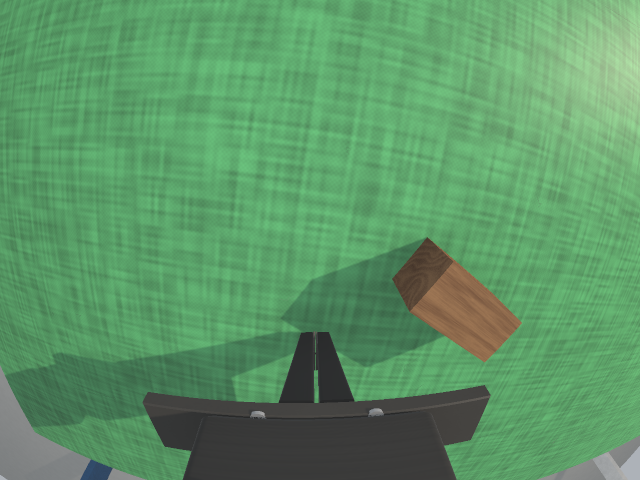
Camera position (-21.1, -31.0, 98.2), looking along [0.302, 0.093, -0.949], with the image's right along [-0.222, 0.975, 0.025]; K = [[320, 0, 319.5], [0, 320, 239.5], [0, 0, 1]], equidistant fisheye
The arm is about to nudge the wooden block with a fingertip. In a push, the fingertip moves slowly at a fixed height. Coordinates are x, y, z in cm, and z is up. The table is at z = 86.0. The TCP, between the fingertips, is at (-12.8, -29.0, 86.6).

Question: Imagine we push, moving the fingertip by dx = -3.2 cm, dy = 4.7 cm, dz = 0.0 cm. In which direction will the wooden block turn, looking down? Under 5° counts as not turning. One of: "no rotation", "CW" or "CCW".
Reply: CW
